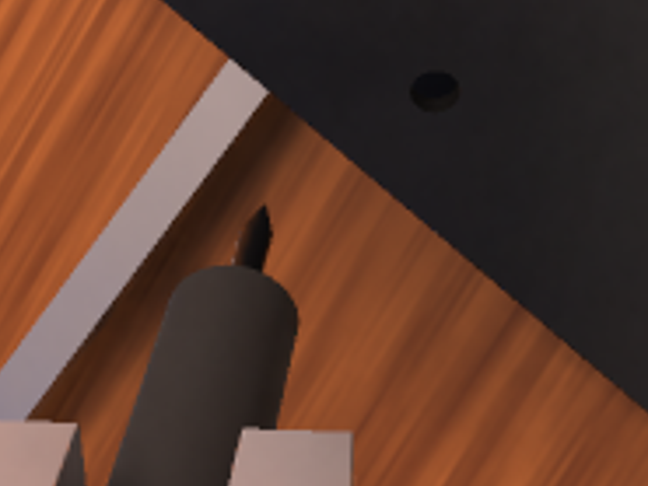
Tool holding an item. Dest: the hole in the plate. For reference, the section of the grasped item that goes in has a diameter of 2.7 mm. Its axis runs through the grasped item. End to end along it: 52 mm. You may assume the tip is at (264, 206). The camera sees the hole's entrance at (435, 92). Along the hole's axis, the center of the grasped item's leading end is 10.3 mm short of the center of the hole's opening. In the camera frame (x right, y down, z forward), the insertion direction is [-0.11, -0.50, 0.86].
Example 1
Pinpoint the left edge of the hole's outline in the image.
(410, 92)

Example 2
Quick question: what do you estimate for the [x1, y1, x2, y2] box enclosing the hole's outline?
[410, 71, 460, 112]

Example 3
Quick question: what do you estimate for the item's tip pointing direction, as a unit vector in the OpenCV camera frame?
[0.00, -0.47, 0.88]

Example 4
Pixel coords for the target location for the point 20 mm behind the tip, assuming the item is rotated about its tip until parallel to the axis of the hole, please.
(252, 359)

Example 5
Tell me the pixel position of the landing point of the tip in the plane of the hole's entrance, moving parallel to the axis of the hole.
(269, 140)

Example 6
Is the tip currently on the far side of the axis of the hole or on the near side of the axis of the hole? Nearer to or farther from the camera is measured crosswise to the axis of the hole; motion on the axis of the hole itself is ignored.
Far side

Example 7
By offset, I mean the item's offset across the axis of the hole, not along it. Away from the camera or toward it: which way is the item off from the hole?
away

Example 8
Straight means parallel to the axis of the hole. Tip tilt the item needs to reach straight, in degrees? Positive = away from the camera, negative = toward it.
-2°

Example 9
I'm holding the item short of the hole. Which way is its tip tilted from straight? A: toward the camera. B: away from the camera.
B

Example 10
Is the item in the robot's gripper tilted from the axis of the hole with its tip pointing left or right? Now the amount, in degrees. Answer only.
6° right
